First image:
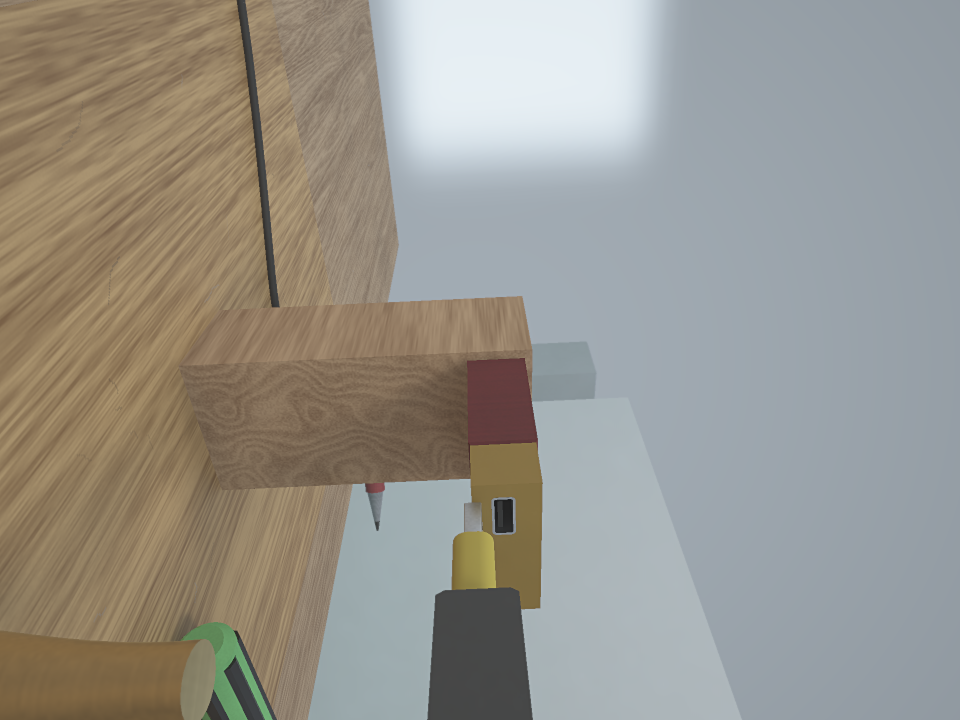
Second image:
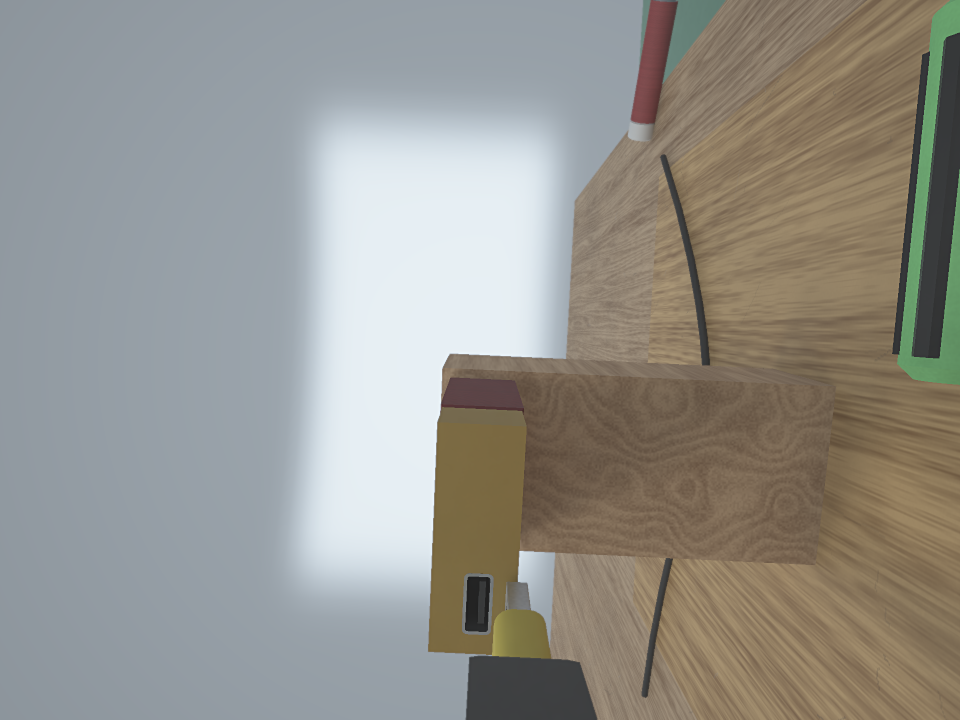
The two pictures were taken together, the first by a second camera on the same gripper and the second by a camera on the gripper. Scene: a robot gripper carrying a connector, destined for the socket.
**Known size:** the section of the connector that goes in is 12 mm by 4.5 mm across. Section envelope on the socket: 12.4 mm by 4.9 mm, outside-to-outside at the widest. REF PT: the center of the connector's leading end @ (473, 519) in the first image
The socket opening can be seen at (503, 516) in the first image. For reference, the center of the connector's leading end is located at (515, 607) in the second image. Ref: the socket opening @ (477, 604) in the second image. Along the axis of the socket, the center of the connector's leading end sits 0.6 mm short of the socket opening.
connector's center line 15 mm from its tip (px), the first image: (474, 561)
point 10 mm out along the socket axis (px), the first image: (506, 545)
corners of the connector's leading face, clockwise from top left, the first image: (463, 502), (481, 501), (482, 536), (466, 536)
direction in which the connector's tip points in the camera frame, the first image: [-0.02, -0.46, 0.89]
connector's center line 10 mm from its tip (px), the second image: (517, 636)
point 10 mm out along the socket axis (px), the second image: (477, 629)
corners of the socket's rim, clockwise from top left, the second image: (467, 576), (490, 577), (487, 632), (464, 630)
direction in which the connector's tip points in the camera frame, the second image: [0.01, -0.19, 0.98]
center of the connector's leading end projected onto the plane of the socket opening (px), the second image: (515, 605)
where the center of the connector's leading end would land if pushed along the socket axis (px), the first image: (473, 517)
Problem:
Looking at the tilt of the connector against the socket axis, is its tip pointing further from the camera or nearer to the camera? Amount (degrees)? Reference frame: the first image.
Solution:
4° further
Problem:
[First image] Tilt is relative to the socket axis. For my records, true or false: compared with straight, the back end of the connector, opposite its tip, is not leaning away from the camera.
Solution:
True
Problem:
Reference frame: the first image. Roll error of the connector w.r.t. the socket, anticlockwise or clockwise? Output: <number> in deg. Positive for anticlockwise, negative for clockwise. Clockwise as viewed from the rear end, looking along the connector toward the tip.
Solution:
0
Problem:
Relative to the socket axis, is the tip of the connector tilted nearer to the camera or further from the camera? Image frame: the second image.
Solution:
nearer
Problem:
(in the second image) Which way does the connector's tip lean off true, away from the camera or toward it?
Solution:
Toward
